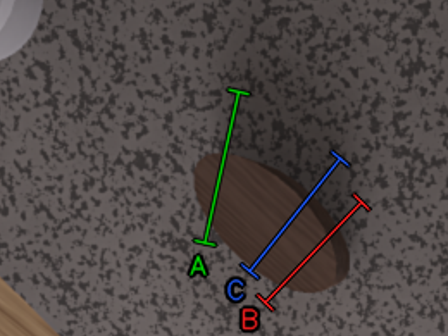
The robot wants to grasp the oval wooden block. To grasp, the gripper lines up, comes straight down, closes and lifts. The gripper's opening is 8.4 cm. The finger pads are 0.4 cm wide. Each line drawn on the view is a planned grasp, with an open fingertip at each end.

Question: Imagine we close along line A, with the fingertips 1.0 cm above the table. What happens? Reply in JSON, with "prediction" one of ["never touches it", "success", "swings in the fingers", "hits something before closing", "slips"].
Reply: {"prediction": "slips"}
